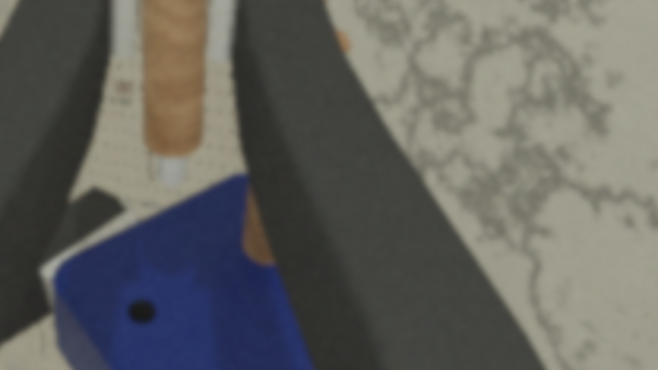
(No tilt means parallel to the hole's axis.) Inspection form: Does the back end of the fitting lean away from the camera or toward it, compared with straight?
The back end leans 2.0° away from the camera.

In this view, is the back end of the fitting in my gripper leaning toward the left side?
Yes

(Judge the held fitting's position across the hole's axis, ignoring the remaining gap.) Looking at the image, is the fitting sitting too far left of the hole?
No
